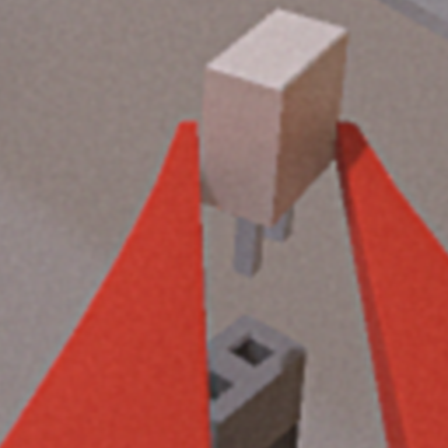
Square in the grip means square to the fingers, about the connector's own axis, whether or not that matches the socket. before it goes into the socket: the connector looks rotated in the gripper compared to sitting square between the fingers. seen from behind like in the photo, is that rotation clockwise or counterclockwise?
clockwise
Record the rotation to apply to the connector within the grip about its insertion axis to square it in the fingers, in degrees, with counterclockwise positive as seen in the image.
+30°
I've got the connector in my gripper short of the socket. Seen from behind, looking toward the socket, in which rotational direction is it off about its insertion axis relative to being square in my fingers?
Clockwise
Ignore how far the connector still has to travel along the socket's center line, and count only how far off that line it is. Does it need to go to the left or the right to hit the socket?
left
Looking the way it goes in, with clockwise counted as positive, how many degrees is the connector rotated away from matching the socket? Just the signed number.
-10
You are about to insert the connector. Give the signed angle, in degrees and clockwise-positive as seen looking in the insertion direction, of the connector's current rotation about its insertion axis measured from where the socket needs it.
-10°
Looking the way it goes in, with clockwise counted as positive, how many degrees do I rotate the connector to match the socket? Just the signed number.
+10
